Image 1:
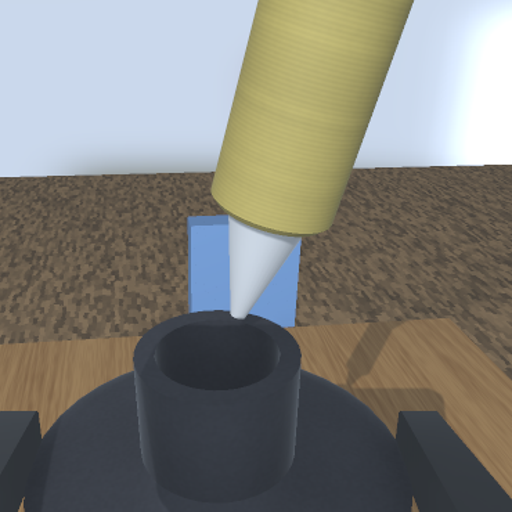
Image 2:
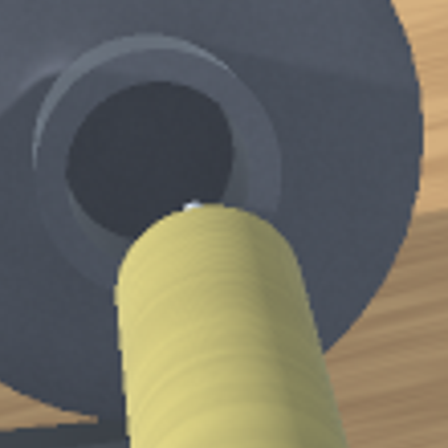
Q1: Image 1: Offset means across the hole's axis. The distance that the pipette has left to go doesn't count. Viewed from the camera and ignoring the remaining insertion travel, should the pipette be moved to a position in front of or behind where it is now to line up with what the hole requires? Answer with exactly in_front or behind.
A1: in_front

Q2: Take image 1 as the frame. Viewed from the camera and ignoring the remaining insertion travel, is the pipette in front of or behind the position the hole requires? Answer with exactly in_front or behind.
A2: behind

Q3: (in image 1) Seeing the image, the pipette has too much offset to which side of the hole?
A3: The right

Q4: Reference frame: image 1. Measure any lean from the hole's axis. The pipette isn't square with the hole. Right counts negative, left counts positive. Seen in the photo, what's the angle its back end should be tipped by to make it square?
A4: 14°
